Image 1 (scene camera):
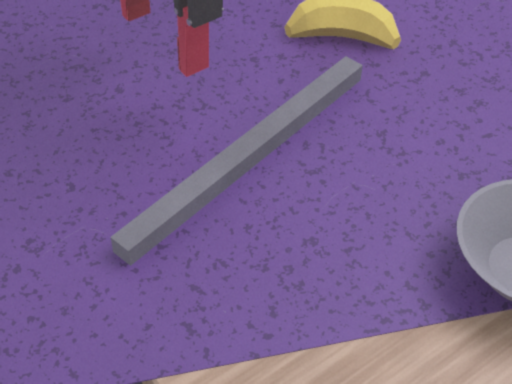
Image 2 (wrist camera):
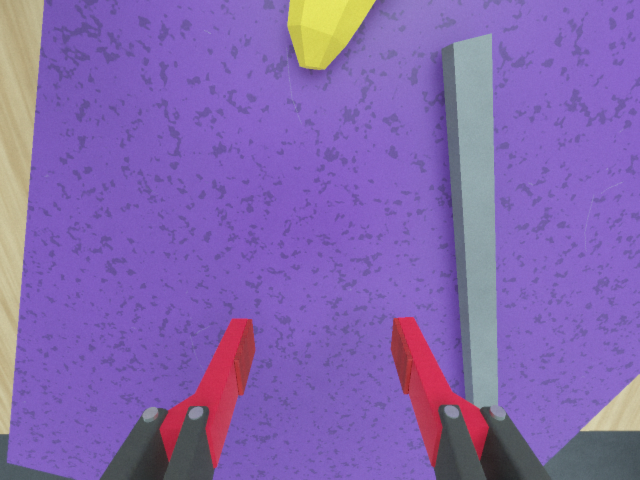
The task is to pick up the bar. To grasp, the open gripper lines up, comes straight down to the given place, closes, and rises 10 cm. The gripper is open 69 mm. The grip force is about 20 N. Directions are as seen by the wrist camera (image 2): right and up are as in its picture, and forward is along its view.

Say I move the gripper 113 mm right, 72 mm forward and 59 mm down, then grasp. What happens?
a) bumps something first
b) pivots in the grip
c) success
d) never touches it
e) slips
c

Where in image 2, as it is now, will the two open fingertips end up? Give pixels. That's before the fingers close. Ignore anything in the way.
(430, 386) and (526, 385)

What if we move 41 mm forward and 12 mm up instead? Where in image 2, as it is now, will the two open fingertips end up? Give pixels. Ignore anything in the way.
(267, 296) and (377, 295)

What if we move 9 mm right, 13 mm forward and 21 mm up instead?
(276, 288) and (403, 287)
